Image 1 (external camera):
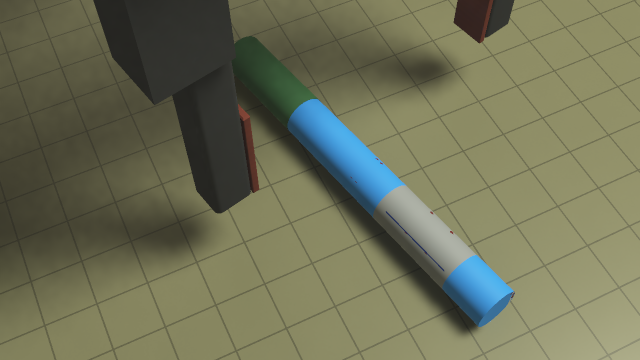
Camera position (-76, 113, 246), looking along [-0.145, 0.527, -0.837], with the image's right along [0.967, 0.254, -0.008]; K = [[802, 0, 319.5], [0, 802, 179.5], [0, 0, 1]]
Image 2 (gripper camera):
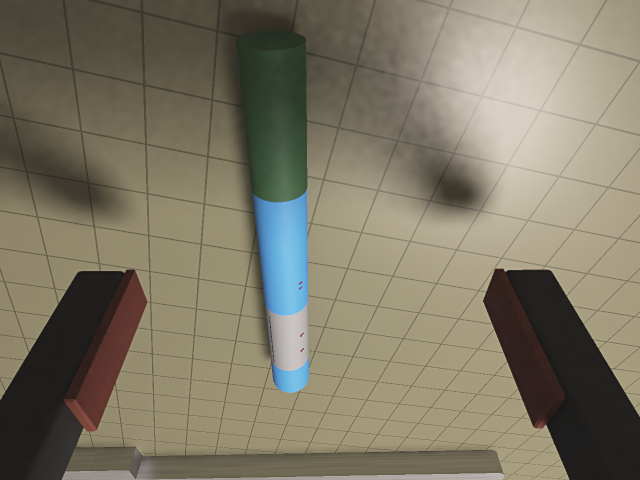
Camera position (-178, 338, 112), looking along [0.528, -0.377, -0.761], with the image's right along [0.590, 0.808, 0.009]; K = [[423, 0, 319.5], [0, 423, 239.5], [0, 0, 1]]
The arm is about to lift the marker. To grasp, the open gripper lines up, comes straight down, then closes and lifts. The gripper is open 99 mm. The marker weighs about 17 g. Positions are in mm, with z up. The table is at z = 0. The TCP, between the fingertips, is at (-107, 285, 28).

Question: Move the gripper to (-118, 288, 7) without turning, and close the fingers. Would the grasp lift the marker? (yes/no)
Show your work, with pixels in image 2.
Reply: Open fingertips: (141, 210) and (462, 209)
Their height above the table: 7 mm
Way in: clear.
The fingers overlap it by 10 mm from their tips.
Width at the pads: 16 mm
Once gripped, the pads press on it head-on.
Weight: about 17 g
Center of mass: (284, 260), 20 mm horizontally from the middle of where it's gripped
The pads can hold that.
Answer: yes

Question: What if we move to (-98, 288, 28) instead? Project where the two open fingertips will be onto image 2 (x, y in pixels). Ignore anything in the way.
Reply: (174, 298) and (506, 297)

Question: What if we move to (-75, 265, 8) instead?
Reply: (192, 316) and (452, 315)
